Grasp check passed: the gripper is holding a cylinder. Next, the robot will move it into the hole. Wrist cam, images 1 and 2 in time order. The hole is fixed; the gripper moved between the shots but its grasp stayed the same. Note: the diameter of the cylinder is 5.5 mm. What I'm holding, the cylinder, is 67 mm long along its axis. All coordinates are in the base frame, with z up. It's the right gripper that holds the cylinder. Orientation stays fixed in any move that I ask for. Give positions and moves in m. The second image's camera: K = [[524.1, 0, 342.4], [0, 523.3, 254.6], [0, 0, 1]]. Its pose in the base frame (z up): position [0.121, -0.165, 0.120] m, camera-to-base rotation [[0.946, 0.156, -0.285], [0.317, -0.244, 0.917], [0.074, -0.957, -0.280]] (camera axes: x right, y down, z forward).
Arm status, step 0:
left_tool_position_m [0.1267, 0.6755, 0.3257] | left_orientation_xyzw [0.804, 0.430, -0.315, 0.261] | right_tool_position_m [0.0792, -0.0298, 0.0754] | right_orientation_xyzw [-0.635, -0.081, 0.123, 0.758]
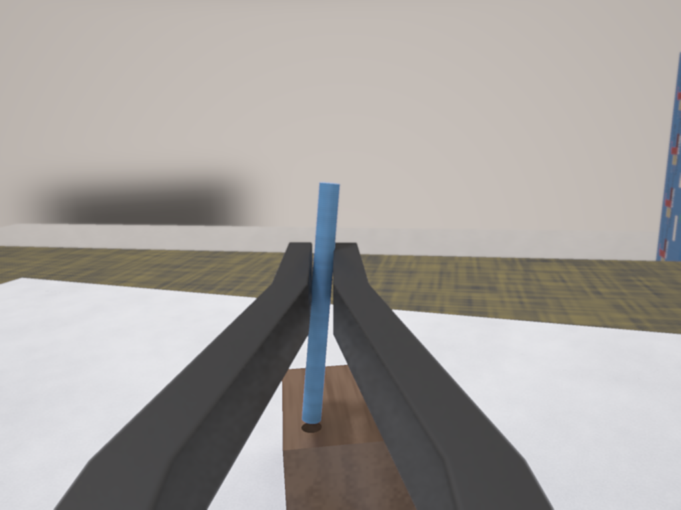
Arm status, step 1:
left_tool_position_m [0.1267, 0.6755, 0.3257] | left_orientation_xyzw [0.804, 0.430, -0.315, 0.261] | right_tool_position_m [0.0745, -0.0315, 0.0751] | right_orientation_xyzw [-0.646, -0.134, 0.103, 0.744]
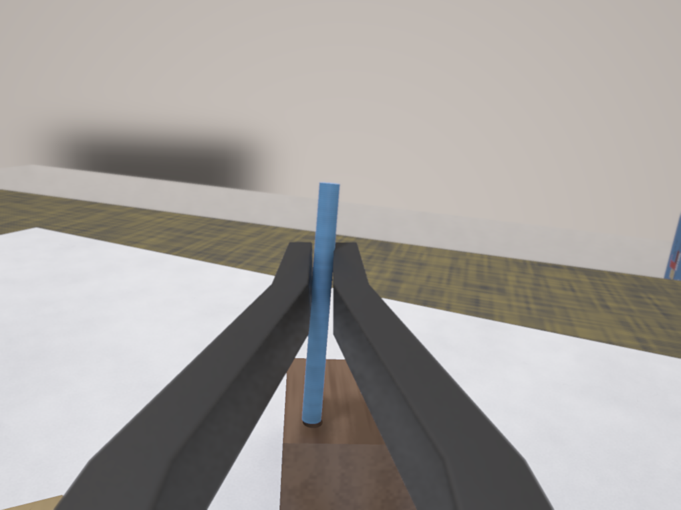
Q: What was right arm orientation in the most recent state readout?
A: [-0.646, -0.134, 0.103, 0.744]
